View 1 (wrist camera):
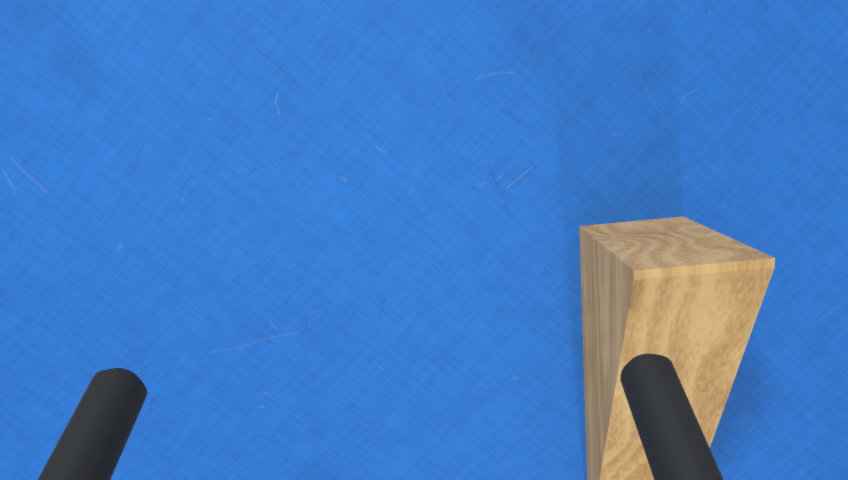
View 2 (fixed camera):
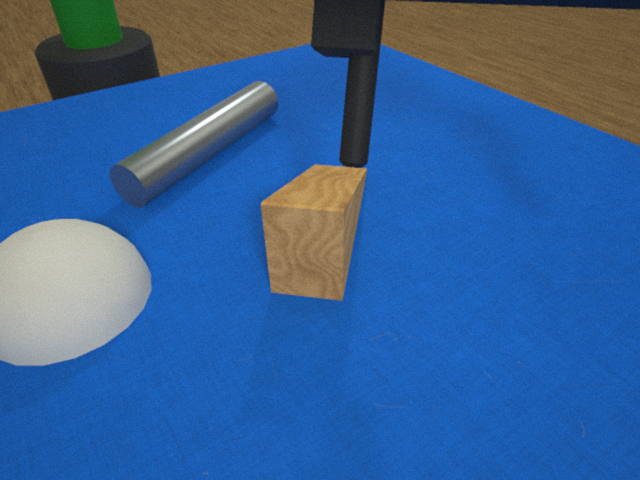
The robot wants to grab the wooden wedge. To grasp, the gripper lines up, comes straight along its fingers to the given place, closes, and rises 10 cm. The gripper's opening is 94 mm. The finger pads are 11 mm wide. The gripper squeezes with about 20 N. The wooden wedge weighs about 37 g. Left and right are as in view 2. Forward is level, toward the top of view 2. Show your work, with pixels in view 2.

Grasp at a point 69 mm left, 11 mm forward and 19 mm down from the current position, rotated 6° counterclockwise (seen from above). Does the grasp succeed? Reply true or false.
Open fingertips: (181, 204) and (430, 221)
Their height above the table: 30 mm
Way in: clear.
The fingers overlap it by 7 mm from their tips.
Width at the pads: 28 mm
Once gripped, the pads press on it head-on.
Weight: about 37 g
Center of mass: (320, 216)
The pads can hold that.
Answer: true
